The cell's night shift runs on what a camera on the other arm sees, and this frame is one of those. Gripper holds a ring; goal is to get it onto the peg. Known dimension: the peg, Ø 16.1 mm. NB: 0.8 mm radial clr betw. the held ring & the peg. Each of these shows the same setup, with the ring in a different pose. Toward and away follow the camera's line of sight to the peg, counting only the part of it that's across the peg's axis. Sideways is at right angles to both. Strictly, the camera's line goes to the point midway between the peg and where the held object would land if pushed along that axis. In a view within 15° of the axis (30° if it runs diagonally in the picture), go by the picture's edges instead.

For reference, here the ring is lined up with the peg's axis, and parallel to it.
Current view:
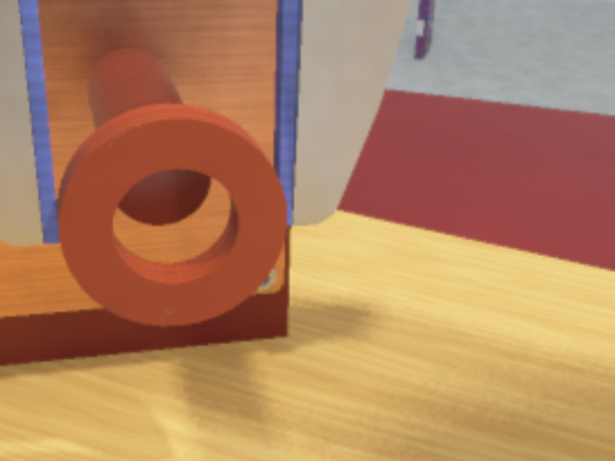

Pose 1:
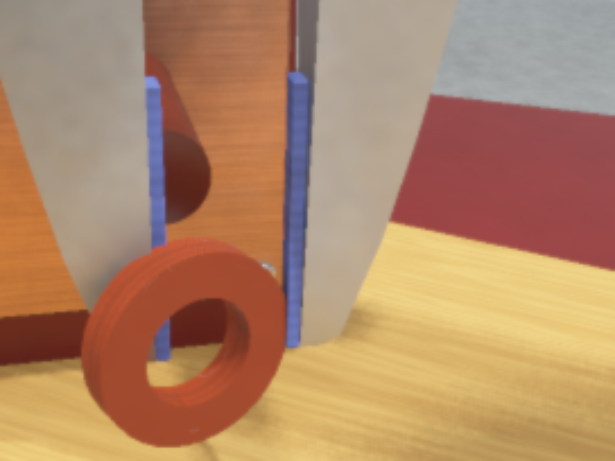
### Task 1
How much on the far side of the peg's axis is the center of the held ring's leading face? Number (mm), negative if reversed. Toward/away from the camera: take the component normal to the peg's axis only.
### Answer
19.2
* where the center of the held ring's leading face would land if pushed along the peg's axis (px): [165, 289]

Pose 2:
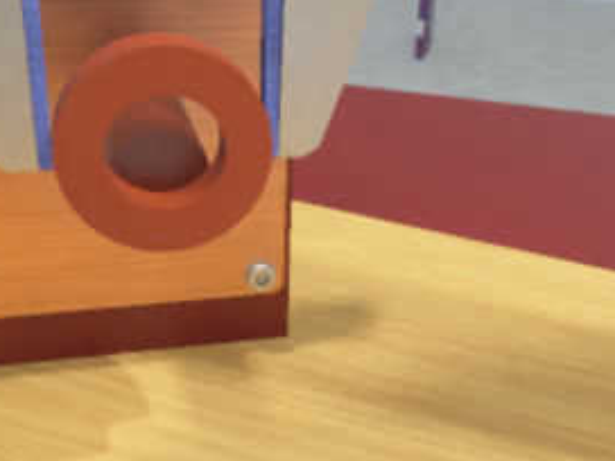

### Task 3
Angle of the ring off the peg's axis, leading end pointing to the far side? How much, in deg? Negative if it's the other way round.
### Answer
0

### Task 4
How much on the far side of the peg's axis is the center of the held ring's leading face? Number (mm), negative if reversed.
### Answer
-6.4
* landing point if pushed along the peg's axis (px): [160, 137]

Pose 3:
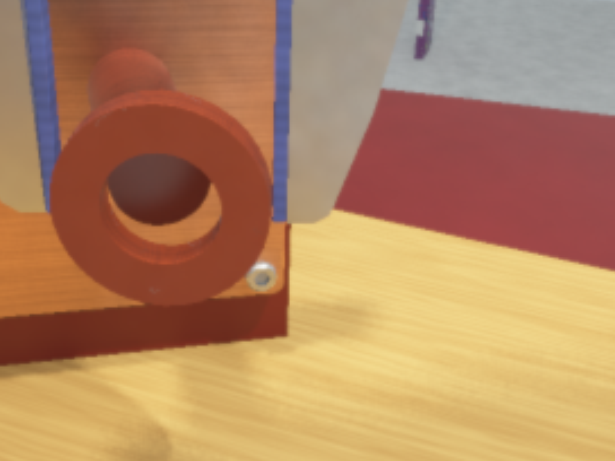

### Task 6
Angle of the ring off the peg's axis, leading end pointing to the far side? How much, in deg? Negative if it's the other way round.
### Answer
4

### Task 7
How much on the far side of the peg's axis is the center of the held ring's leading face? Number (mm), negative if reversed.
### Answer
0.1
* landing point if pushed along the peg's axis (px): [162, 178]

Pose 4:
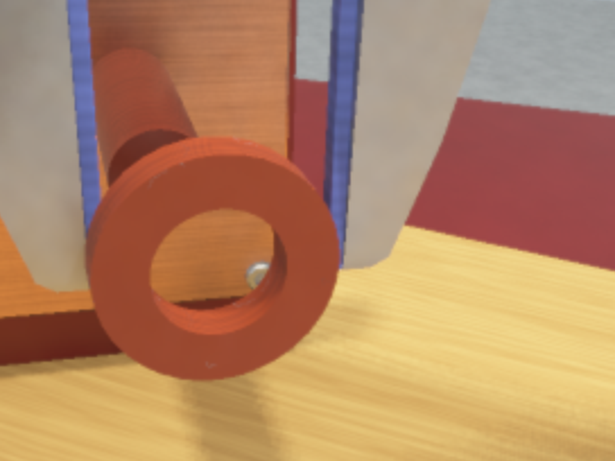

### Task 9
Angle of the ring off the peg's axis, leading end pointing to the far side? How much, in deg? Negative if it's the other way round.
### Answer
-1

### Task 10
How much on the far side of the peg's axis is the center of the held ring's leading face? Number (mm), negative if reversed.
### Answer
-0.9
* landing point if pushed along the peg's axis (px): [177, 167]

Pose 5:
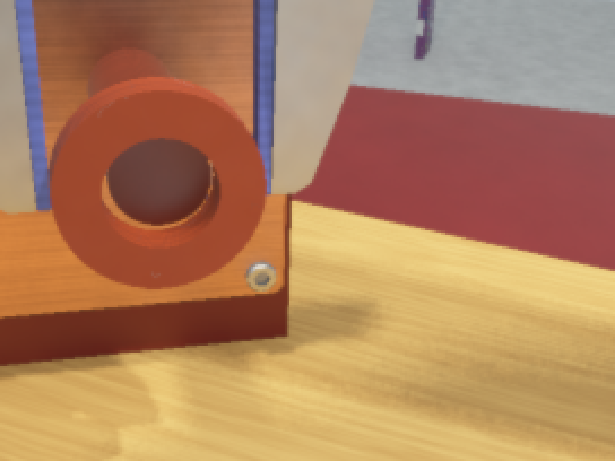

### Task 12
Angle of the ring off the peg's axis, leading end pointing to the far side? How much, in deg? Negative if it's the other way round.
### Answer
0

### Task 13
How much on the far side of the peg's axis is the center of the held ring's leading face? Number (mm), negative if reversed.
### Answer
-0.4
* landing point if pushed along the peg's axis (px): [156, 177]

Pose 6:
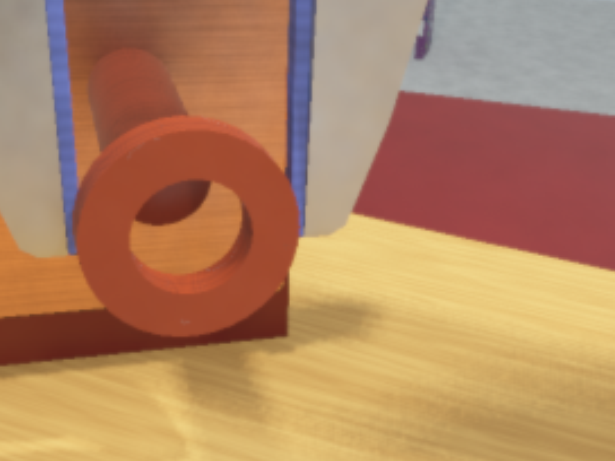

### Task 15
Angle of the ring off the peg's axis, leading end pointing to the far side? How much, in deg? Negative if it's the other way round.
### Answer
1

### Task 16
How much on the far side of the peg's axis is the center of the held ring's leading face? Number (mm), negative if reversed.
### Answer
2.5
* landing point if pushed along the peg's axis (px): [172, 190]

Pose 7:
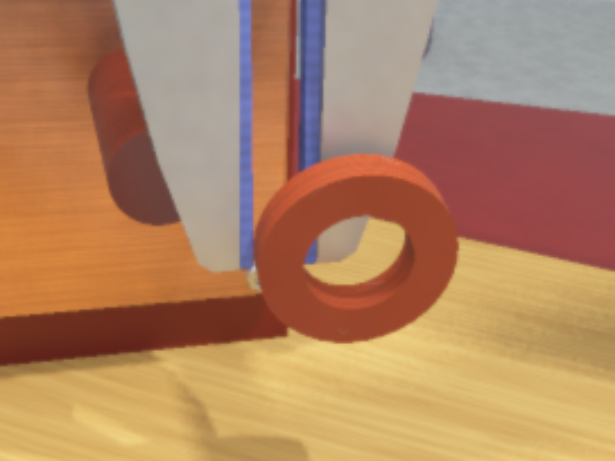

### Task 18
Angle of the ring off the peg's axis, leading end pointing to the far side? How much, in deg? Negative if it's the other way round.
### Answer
-6

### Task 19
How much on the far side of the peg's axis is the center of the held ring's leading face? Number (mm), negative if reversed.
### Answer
21.0
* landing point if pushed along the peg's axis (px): [338, 221]
